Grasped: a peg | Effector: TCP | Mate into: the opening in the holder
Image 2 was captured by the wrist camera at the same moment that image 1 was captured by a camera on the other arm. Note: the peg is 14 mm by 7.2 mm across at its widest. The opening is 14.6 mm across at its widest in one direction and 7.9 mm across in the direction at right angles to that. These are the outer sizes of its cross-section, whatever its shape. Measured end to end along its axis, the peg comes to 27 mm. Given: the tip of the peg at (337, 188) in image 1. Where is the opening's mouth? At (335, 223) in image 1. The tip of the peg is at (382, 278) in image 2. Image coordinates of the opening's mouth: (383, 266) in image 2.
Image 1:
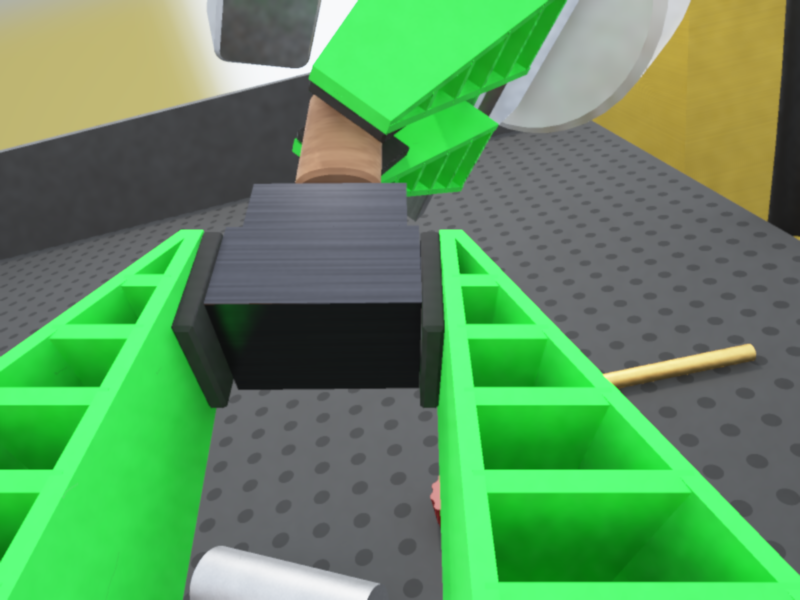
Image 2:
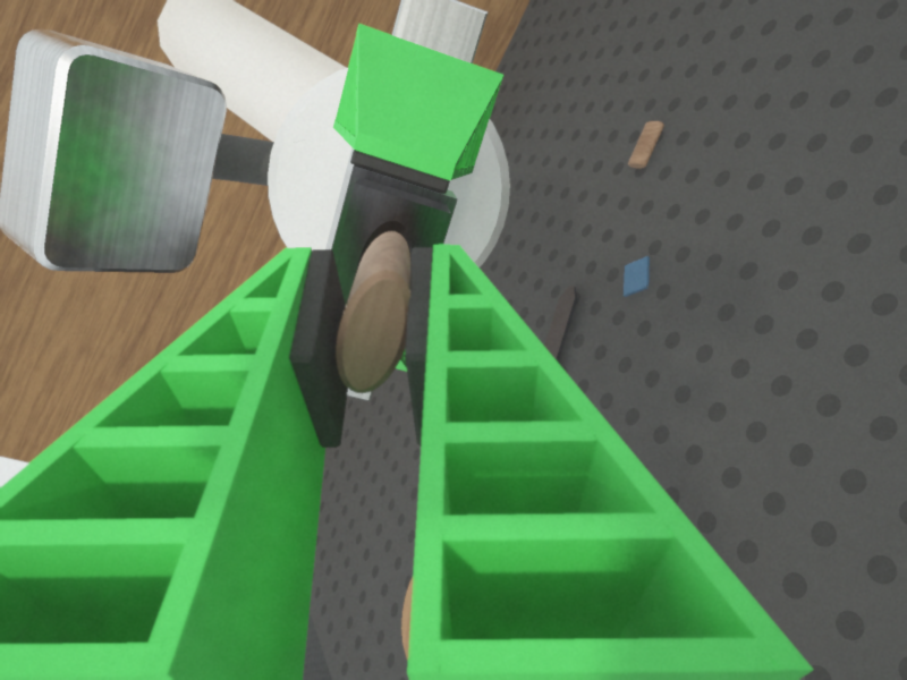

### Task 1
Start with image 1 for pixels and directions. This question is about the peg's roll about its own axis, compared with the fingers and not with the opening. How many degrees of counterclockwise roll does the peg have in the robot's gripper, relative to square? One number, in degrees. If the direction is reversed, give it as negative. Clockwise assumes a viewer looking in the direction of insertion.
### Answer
-19
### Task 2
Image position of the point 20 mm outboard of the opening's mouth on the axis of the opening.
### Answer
(342, 147)
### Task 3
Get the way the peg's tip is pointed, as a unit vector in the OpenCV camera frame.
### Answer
[0.02, 0.75, -0.66]
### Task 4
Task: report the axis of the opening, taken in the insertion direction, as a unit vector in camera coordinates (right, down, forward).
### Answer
[0.01, 0.75, -0.66]
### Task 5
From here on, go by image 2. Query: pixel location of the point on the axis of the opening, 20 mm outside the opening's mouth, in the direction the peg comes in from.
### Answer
(379, 299)
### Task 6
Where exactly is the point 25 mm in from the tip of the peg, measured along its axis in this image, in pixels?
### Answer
(374, 329)
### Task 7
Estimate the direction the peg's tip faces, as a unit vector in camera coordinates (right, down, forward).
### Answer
[-0.08, -0.30, 0.95]
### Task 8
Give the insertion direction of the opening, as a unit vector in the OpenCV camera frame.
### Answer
[-0.08, -0.31, 0.95]
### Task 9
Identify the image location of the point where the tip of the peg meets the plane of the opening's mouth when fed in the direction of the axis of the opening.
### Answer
(384, 265)
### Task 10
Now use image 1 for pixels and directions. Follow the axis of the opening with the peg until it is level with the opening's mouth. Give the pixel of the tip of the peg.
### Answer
(334, 223)
